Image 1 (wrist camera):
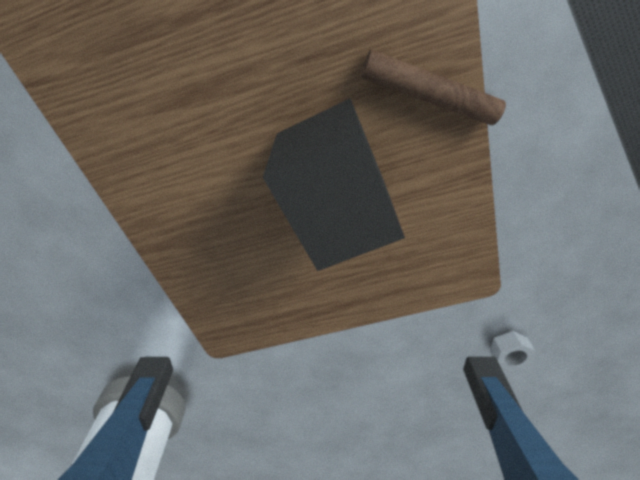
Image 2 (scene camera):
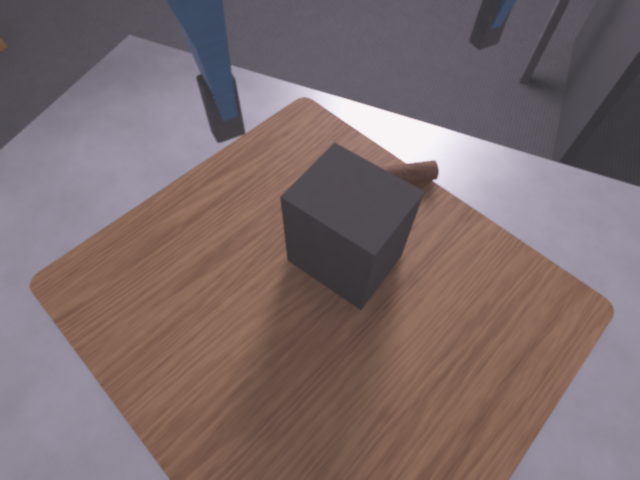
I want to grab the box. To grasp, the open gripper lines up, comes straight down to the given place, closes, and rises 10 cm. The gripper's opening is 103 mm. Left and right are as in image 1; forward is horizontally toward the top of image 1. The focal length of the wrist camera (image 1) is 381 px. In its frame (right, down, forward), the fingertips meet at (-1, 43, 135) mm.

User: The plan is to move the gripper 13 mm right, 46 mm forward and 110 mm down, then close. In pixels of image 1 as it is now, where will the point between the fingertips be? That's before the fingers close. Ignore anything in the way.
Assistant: (343, 138)

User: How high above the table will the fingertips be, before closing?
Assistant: 59 mm

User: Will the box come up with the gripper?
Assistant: No.
